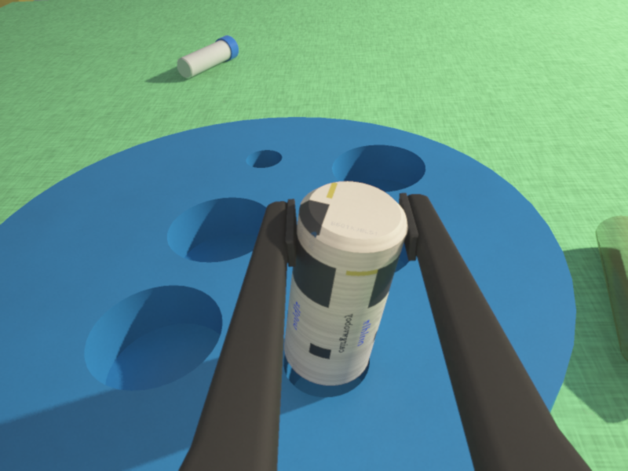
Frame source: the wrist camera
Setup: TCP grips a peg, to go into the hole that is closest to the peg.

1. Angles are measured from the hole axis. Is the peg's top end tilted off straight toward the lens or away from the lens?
Toward the lens, 2.8 degrees.
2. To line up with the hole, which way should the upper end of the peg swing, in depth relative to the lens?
Away from the lens
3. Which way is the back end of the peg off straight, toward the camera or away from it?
Toward the camera, by 2.8°.
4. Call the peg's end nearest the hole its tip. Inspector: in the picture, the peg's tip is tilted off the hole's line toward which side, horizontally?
Left
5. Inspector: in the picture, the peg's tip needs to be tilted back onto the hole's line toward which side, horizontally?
Right
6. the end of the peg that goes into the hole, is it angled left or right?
left
